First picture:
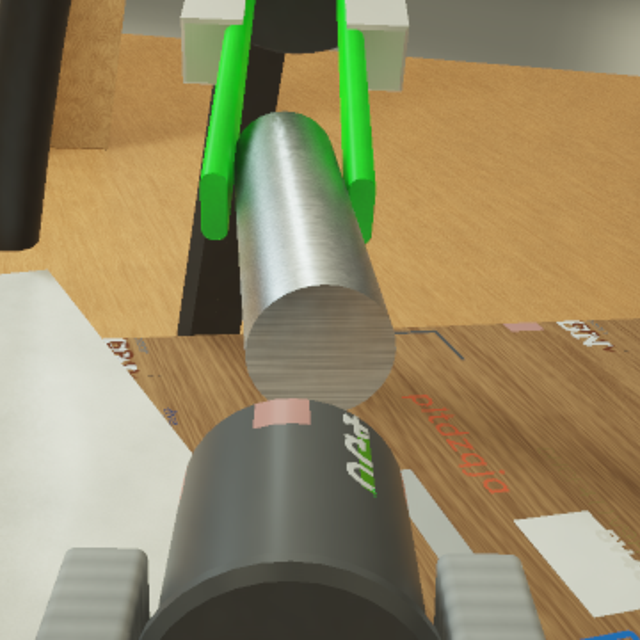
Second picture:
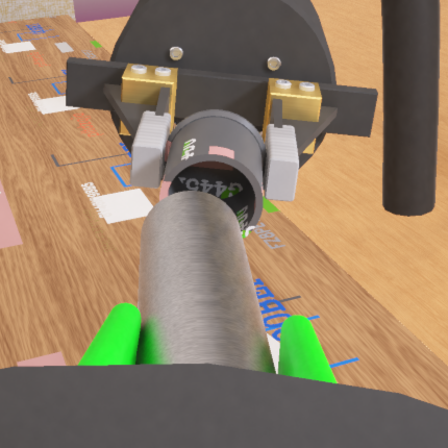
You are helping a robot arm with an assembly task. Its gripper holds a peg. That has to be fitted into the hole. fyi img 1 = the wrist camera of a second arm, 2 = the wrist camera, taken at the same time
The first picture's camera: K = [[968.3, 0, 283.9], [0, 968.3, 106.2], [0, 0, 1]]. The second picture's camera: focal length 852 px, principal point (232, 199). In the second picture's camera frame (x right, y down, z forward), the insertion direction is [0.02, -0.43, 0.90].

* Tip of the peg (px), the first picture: (321, 351)
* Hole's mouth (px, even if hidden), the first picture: (293, 499)
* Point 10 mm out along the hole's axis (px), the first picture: (293, 452)
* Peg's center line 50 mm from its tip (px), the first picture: (293, 210)
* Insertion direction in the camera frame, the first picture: [-0.02, 0.23, -0.97]
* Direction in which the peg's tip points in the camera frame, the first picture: [0.07, 0.32, -0.94]
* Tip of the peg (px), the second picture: (190, 237)
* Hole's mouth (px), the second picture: (211, 202)
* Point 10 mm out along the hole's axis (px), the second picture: (209, 219)
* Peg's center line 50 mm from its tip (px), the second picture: (202, 348)
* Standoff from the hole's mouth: 29.2 mm
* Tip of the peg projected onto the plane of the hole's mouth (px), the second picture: (197, 185)
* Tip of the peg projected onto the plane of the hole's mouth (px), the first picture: (325, 467)
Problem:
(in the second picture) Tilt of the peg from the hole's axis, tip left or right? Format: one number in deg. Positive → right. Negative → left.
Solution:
-5
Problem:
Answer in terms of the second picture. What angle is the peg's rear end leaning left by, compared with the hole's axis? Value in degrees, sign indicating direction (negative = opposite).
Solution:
-5
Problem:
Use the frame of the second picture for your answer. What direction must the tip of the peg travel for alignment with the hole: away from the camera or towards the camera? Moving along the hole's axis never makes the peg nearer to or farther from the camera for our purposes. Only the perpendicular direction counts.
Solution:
Away
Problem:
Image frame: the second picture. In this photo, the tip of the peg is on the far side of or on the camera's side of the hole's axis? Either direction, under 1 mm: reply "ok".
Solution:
Camera's side
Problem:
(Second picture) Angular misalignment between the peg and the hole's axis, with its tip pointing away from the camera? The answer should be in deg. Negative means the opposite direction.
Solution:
6
